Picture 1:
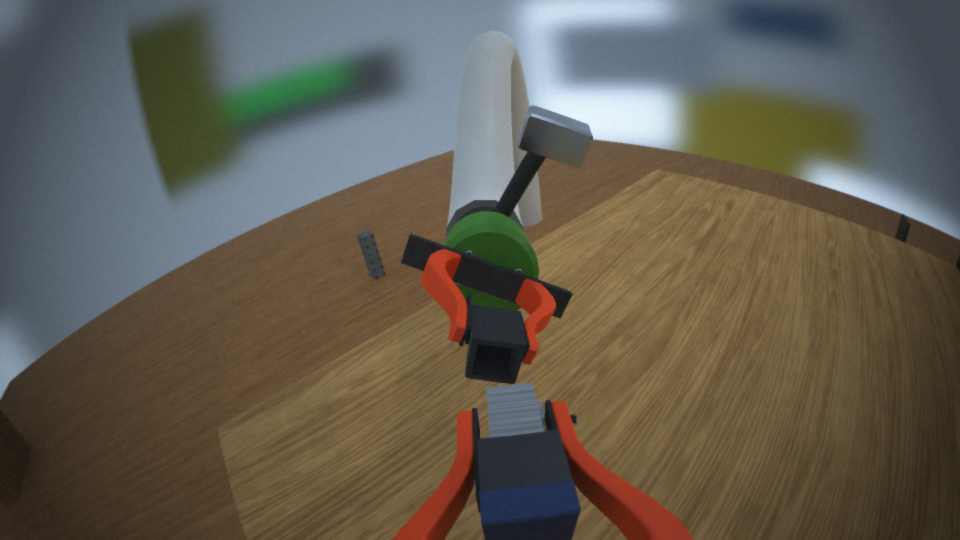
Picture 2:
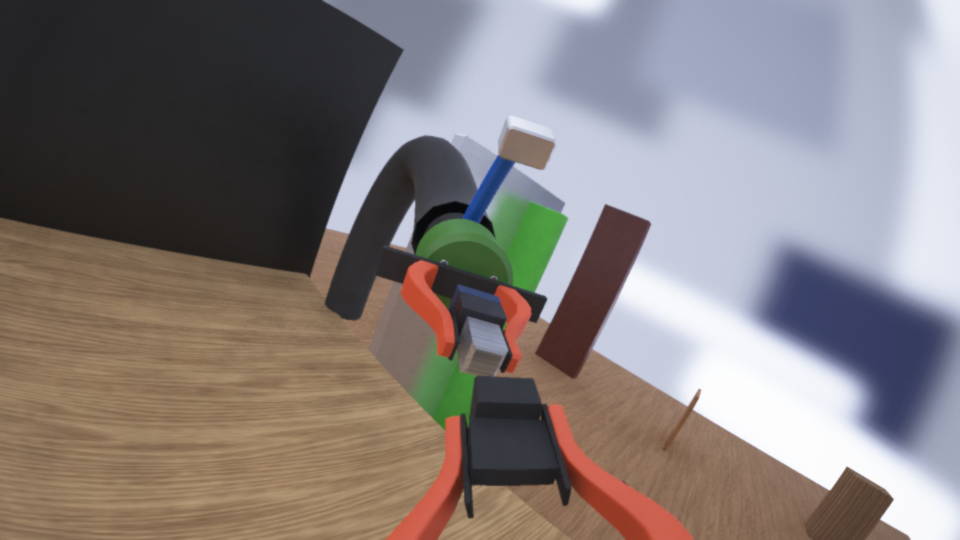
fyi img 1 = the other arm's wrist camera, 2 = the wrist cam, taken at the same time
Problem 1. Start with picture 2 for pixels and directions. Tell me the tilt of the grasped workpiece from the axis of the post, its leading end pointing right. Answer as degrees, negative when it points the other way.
3
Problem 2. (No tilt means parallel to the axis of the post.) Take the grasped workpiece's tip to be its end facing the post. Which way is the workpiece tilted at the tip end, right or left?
Right
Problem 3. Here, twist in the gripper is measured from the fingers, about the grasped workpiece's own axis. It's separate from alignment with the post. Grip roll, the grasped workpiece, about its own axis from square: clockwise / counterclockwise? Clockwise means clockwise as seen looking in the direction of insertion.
Clockwise
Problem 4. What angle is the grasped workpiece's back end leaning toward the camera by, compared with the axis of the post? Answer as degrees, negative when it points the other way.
2
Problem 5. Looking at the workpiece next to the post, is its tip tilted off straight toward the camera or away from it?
Its tip is tilted off away from the camera.
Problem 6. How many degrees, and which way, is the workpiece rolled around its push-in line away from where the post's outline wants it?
14° counterclockwise.
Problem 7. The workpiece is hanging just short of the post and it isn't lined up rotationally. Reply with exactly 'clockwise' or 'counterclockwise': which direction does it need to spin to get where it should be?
clockwise
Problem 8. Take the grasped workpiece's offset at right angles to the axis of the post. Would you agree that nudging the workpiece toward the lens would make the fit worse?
No
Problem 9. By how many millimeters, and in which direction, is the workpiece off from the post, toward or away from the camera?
2.9 mm away from the camera
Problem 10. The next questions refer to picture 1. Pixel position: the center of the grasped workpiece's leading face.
x=494, y=362
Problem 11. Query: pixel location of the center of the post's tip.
x=509, y=397
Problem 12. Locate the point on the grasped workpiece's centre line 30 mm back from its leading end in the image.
x=494, y=322
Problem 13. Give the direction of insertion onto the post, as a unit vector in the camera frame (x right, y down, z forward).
[0.04, 0.41, -0.91]
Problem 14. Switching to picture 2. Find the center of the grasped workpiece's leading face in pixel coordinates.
x=500, y=400
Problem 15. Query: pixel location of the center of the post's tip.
x=484, y=363
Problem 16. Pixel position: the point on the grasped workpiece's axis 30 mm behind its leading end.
x=511, y=460
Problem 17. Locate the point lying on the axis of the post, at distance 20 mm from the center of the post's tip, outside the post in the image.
x=492, y=393
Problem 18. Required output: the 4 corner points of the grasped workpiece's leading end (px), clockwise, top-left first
x=474, y=374, x=535, y=377, x=524, y=422, x=468, y=420
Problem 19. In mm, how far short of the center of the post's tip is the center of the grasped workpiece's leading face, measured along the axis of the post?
21.6 mm
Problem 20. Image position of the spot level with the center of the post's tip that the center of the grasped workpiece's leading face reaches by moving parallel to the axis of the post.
x=491, y=367
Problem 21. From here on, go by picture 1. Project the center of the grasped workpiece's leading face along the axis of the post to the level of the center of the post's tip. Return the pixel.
x=499, y=400
